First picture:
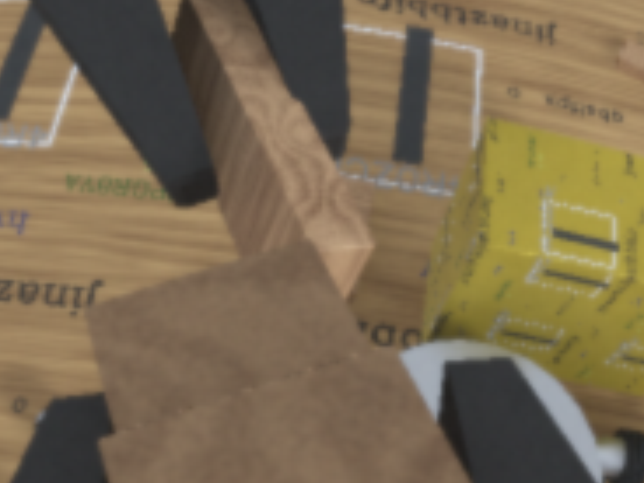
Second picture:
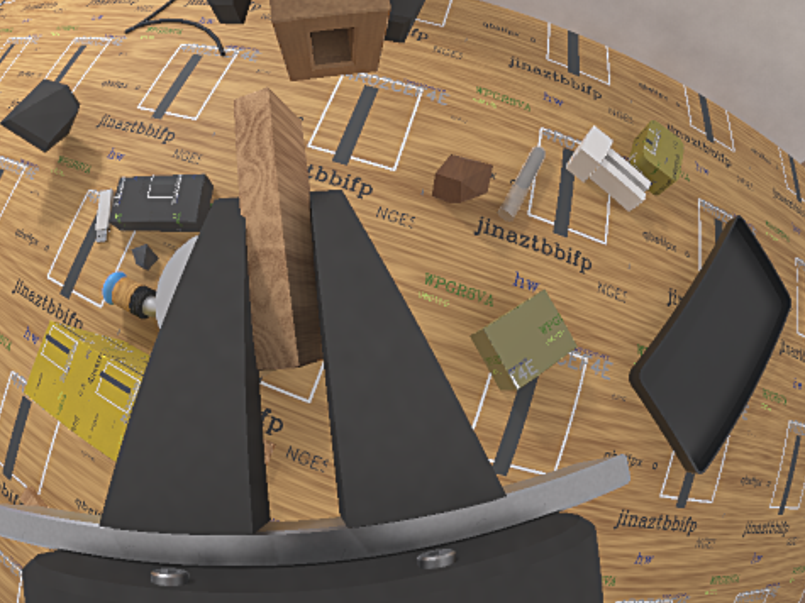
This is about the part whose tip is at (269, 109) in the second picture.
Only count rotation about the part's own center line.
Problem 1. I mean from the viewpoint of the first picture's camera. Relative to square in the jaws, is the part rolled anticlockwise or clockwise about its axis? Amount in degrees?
clockwise, 23 degrees
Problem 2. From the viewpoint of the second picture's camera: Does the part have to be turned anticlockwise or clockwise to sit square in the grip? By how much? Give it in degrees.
clockwise, 23 degrees
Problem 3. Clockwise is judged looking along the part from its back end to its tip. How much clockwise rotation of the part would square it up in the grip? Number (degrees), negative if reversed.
23
